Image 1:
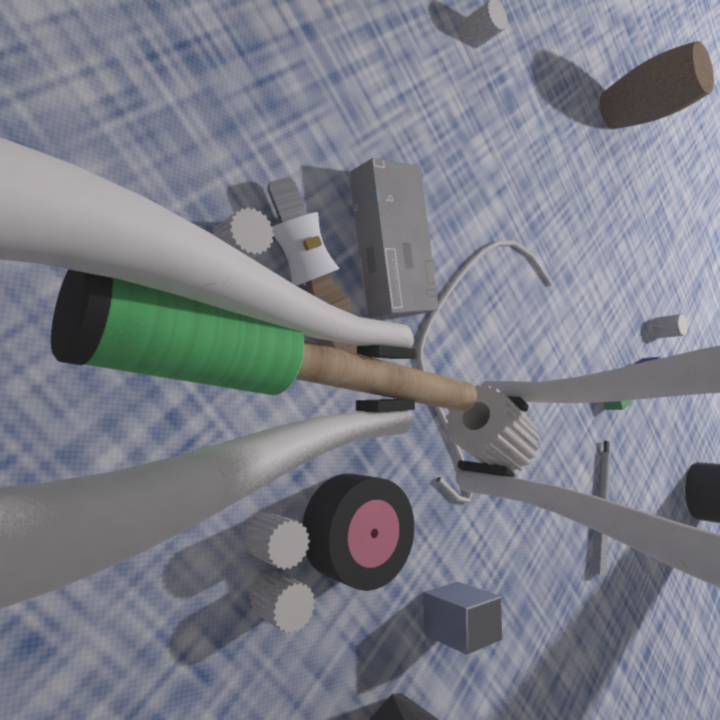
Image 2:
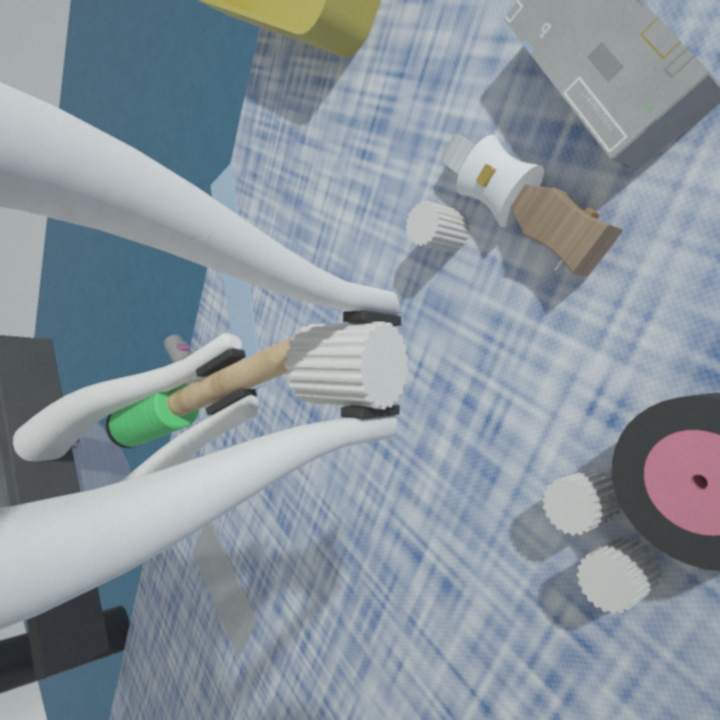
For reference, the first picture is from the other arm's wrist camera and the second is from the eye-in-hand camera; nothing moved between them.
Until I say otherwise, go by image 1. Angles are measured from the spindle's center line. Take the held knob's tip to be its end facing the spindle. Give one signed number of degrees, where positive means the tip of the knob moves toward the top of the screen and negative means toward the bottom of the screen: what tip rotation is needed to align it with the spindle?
-17
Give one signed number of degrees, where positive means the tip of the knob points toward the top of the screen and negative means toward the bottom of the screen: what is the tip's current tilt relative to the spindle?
17
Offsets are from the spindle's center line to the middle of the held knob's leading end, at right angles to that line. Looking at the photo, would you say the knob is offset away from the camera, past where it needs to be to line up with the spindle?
No
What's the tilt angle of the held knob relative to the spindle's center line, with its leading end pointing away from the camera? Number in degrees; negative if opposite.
-3
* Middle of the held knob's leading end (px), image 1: [476, 415]
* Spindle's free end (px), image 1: [464, 396]
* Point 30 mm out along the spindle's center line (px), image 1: [528, 411]
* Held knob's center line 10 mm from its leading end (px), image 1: [493, 430]
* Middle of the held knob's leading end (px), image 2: [312, 363]
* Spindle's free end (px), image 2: [295, 352]
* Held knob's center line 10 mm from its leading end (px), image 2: [348, 364]
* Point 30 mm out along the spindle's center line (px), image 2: [395, 308]
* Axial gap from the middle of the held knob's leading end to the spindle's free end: 4.9 mm
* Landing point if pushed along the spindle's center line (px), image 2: [298, 369]
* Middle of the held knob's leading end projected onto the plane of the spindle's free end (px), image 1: [464, 413]
